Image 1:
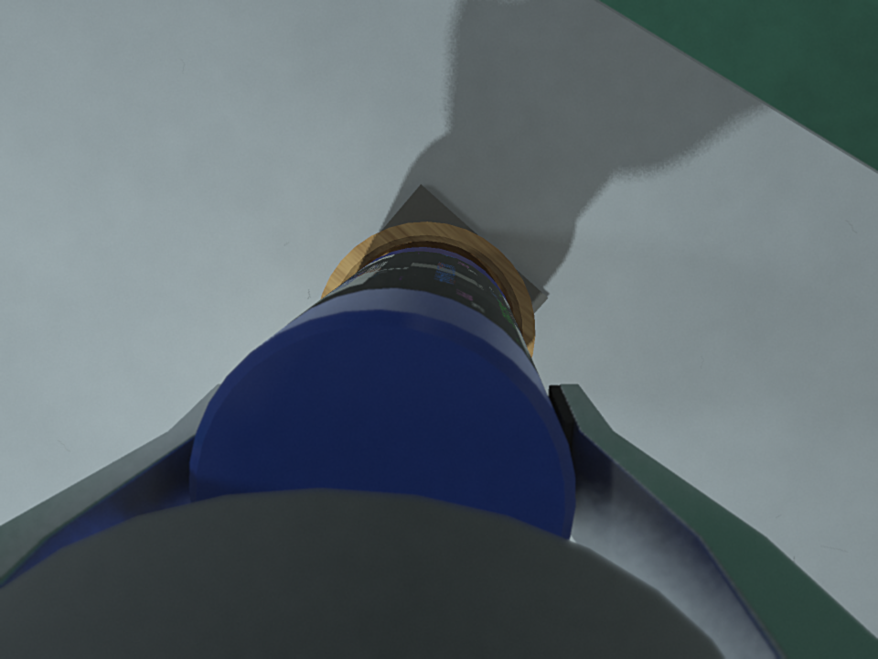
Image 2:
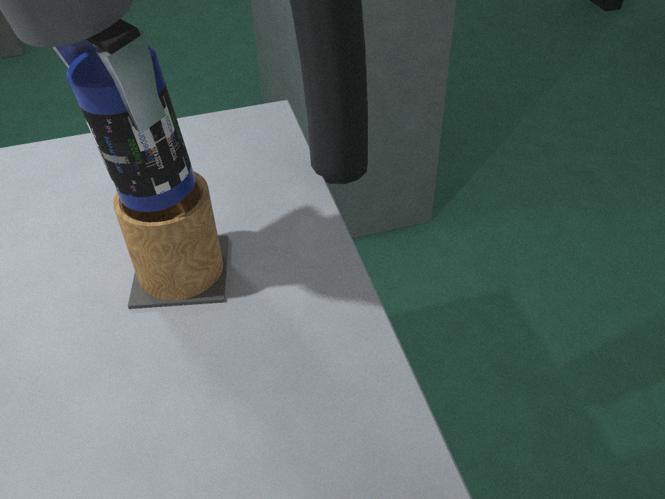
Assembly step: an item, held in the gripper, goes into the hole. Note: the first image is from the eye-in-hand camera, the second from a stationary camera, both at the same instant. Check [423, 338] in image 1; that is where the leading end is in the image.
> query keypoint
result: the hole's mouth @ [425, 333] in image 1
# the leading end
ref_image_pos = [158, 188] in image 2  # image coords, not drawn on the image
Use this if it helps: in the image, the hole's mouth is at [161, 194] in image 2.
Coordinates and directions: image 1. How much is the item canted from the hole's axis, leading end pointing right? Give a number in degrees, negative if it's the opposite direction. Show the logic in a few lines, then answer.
Leading end at [423, 338]
50 mm back along its center line: [411, 383]
If it were straight, that would be at [418, 370]
The difference has a component of 7.1 px left
At about 3.87 px/mm, that's 7.1 / 3.87 = 1.8 mm
Its rear end leans asin(1.8 / 50) = 2° that way, so its leading end points right
Answer: 2
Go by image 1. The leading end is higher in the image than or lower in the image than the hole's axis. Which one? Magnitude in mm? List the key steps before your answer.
Leading end at [423, 338], hole at [425, 333]
Gap along the axis ≈ 7.1 mm
Pushed straight in, it lands at [423, 334]
Its miss has a component of 1.6 px down in the image
Scale that way ≈ 2.81 px/mm
Offset = 1.6 / 2.81 = 0.6 mm
Answer: lower, 0.6 mm
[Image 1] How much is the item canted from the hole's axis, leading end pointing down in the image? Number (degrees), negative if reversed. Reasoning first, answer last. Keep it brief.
Leading end at [423, 338]
50 mm back along its center line: [411, 383]
If it were straight, that would be at [418, 370]
The difference has a component of 13.1 px down in the image
At about 3.79 px/mm, that's 13.1 / 3.79 = 3.5 mm
Its rear end leans asin(3.5 / 50) = 4° that way, so its leading end points up in the image
Answer: -4
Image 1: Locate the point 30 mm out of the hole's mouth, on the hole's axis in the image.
[423, 348]
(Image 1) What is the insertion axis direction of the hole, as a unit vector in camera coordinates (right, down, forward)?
[0.00, -0.15, 0.99]
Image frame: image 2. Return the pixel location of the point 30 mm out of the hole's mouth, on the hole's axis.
[153, 165]
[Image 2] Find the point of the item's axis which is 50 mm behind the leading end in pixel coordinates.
[139, 137]
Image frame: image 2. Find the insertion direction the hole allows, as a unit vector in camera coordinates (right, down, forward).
[0.02, 0.72, 0.69]
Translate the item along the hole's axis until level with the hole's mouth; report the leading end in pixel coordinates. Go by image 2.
[160, 194]
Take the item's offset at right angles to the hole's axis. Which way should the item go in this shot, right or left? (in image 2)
It should go right.
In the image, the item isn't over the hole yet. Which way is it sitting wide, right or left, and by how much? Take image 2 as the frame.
Left, 0.8 mm
